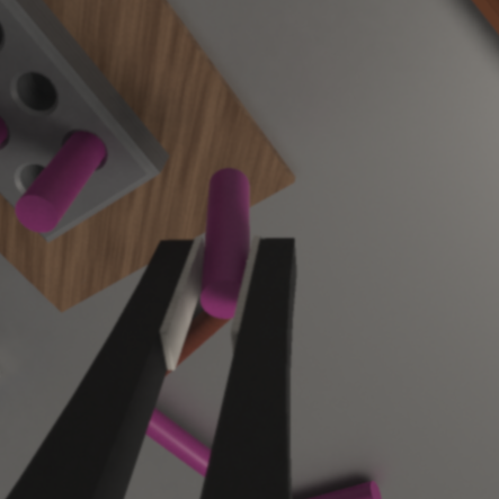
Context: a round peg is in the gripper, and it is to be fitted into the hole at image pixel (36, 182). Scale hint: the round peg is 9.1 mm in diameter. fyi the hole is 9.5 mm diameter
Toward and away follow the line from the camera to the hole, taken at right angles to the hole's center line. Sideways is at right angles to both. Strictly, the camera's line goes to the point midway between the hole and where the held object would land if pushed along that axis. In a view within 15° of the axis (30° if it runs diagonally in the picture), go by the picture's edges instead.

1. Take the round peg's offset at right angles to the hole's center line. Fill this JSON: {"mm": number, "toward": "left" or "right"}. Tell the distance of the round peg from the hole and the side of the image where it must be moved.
{"mm": 38.9, "toward": "left"}

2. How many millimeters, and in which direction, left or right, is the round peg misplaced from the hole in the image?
38.9 mm, right

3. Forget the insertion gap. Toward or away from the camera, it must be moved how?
Away from the camera

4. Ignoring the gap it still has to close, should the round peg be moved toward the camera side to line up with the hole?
No

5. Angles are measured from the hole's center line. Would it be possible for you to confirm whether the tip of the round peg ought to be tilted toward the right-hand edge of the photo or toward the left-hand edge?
It ought to be tilted toward the right-hand edge.

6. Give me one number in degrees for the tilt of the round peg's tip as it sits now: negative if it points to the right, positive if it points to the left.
+8°

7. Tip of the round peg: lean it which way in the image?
Right
